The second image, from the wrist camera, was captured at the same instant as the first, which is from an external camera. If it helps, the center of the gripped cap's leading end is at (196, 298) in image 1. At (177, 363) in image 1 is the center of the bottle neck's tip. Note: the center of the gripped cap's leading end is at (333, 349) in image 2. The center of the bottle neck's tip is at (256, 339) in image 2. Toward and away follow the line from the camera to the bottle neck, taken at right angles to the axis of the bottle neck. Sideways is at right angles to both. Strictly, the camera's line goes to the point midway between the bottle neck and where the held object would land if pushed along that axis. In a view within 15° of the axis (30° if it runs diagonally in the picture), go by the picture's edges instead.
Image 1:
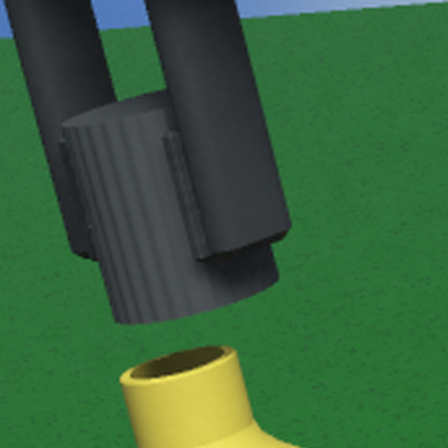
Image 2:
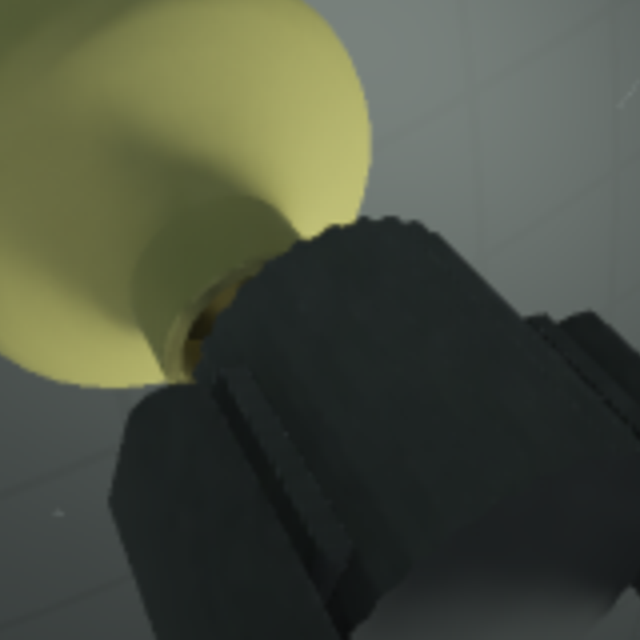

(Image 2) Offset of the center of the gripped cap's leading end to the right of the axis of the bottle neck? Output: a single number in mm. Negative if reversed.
4.2
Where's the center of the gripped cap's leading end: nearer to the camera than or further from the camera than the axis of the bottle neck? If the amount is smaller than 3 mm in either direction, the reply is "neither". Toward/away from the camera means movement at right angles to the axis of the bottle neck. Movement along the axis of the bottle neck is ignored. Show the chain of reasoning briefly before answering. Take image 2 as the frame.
Image 2: leading end at (333, 349), bottle neck at (256, 339)
Image 1: leading end at (196, 298), bottle neck at (177, 363)
Let g be the gap along the axis, d the offset away from image 2's camera, and s the offset to the right in image 2
s ≈ 4.2 mm
In image 2 it looks 3.9 mm out along the axis: 0.7 g + 0.72 d - 0.03 s = 3.9
In image 1 it looks 7.4 mm out along the axis: 0.98 g - 0.19 d - 0.06 s = 7.4
Solving: g = 7.5 mm, d = -1.7 mm
=> neither
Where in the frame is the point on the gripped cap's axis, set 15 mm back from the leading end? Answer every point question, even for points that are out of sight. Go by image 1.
(166, 186)
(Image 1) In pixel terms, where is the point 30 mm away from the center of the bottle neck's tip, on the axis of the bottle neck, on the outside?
(117, 138)
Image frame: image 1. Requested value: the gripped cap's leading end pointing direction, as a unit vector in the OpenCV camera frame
[0.25, 0.94, 0.25]
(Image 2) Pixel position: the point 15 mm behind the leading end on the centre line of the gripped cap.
(428, 485)
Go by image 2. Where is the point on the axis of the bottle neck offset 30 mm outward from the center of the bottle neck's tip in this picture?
(432, 621)
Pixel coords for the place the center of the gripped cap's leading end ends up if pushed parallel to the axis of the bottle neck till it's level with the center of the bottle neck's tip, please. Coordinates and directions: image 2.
(293, 293)
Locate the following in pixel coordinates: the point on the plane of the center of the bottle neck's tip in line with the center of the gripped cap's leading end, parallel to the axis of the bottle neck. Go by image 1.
(211, 354)
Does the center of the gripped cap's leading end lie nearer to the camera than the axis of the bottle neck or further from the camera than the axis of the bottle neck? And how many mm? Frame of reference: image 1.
0.3 mm further
